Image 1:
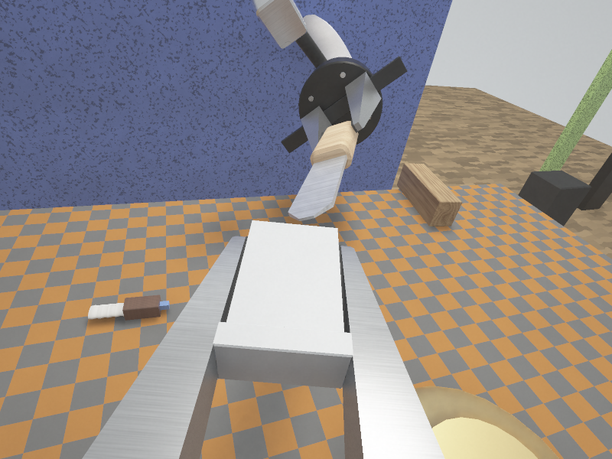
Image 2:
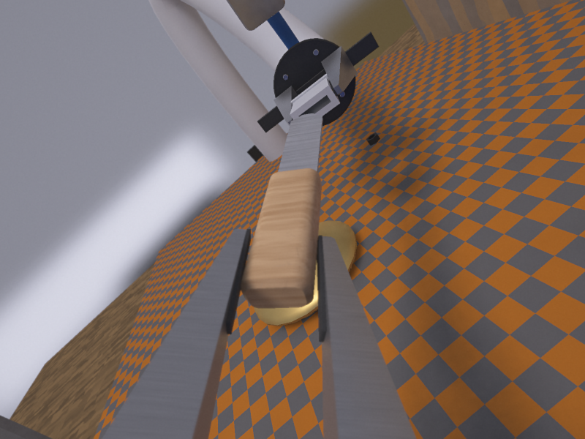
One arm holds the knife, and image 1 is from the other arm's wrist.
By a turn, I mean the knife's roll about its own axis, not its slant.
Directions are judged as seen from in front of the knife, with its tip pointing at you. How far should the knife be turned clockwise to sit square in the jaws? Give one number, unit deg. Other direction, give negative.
-17.0
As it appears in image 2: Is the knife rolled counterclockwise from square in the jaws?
yes
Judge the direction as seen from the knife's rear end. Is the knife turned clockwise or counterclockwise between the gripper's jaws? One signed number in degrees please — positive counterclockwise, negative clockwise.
17.0
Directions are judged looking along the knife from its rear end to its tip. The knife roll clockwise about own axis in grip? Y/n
no
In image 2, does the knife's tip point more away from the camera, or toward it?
away
